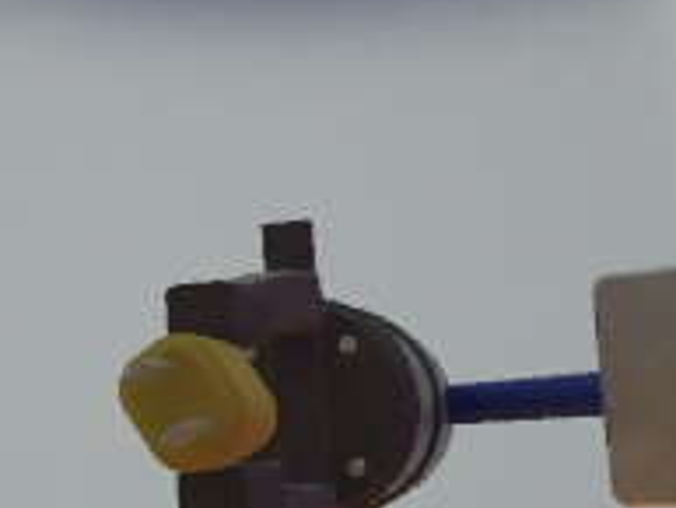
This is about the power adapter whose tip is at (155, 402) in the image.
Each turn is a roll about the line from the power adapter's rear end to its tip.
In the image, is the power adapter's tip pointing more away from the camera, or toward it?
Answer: toward
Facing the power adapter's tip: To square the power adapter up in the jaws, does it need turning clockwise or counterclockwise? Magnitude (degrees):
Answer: clockwise, 31°
